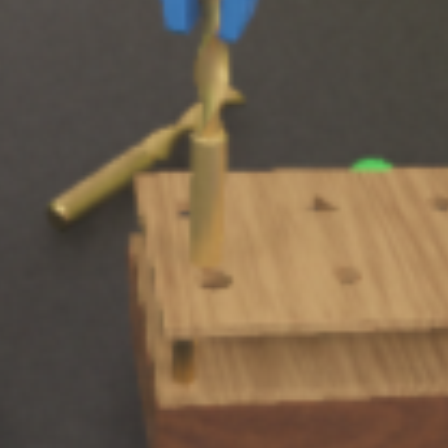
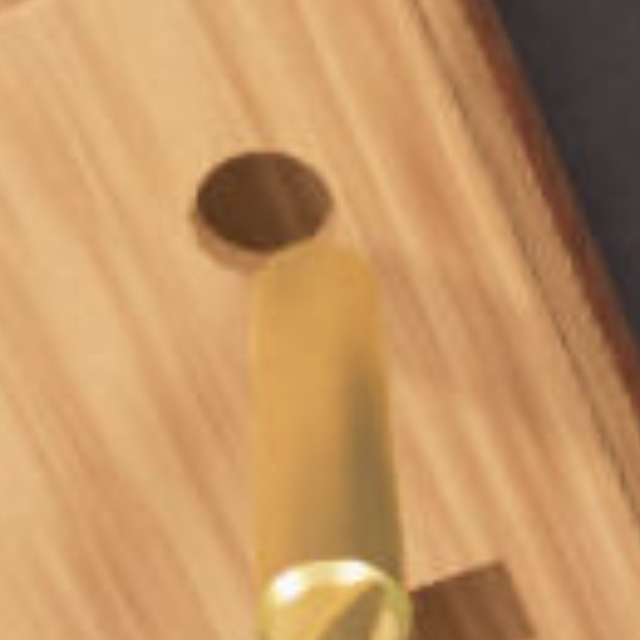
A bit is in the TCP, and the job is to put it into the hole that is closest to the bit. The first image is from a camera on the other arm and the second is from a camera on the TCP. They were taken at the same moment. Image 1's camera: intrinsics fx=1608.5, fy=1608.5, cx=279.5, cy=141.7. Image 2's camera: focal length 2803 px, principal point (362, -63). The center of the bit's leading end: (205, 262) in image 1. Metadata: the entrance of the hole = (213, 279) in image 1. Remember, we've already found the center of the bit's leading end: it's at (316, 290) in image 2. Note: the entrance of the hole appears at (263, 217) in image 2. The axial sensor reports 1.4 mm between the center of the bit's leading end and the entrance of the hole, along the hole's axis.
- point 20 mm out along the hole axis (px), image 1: (218, 198)
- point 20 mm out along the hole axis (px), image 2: (255, 406)
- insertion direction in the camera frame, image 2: [-0.01, -0.38, 0.92]
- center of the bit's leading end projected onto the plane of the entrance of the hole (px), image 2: (316, 278)

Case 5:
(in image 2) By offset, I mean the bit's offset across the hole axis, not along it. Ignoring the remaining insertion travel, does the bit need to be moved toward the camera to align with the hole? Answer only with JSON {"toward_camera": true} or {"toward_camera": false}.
{"toward_camera": true}

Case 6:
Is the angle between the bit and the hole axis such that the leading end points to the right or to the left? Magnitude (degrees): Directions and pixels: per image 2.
2° left

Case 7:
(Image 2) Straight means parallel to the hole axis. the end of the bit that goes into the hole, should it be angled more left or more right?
right
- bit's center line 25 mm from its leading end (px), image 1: (208, 159)

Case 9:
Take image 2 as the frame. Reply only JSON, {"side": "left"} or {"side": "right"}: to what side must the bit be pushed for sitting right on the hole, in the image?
{"side": "left"}
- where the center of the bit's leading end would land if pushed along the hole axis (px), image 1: (204, 267)
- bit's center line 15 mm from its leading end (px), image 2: (323, 439)
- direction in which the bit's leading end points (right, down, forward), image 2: [-0.04, -0.40, 0.91]
